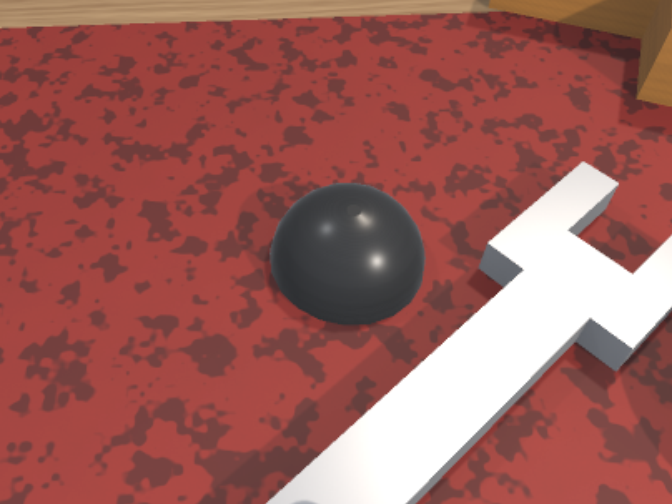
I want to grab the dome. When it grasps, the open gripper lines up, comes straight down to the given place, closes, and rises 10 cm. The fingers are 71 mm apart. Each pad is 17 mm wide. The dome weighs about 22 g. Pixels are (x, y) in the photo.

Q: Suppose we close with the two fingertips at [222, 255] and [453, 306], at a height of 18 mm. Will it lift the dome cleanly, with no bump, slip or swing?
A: No.
